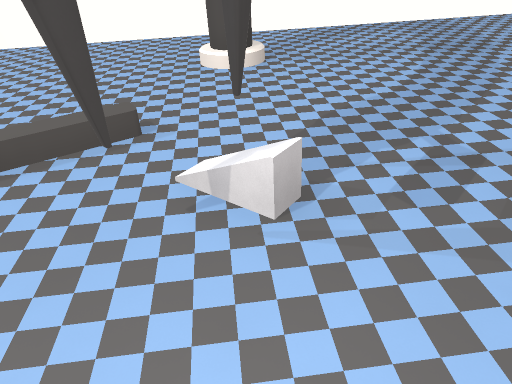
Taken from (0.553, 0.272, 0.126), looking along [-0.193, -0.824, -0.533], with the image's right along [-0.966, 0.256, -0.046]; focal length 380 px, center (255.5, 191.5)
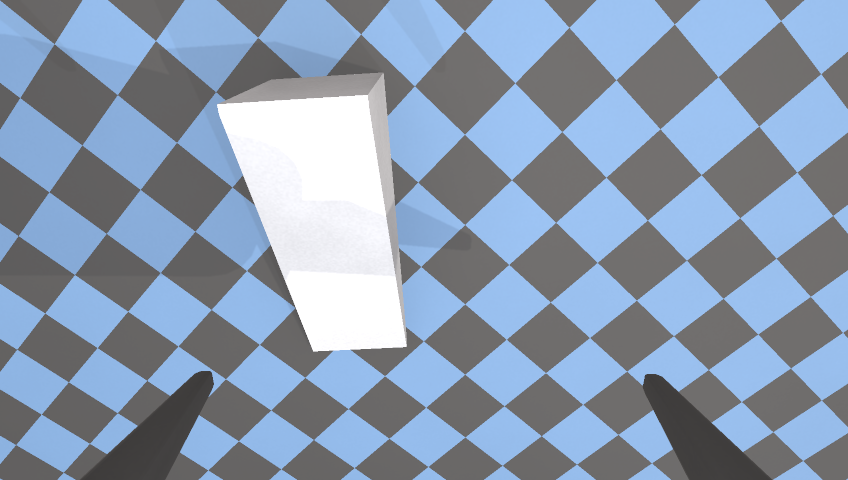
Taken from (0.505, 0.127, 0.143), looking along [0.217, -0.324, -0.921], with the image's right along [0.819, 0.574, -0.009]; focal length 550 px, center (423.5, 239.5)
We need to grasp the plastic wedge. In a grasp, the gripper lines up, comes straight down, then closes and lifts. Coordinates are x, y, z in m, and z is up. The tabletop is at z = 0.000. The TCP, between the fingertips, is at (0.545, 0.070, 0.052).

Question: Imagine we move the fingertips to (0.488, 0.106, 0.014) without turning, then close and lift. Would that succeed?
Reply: No.

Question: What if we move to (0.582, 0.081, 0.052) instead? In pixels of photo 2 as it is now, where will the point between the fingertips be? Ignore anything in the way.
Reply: (600, 426)

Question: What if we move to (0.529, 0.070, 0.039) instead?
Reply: (368, 309)
